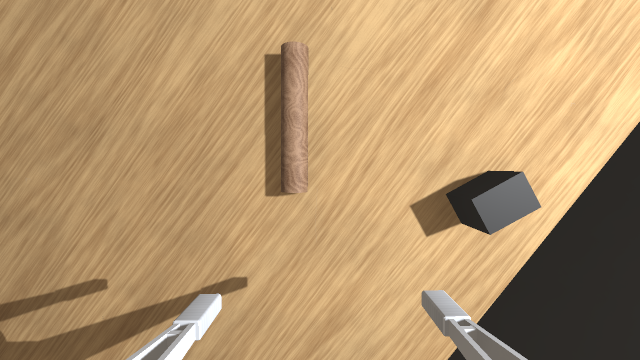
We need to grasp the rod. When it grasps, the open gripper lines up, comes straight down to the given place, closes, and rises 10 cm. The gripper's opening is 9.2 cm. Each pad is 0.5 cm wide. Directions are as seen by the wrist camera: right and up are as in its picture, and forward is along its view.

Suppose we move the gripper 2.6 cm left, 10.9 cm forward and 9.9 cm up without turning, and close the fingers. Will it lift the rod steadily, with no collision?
Yes

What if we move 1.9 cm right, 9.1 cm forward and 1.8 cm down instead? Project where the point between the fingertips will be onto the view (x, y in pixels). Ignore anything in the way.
(344, 271)

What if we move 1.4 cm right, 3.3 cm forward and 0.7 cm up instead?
(345, 263)

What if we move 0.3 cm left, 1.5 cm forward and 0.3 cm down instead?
(316, 293)

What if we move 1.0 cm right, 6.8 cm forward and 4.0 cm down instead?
(334, 313)

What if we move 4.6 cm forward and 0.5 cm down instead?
(321, 275)
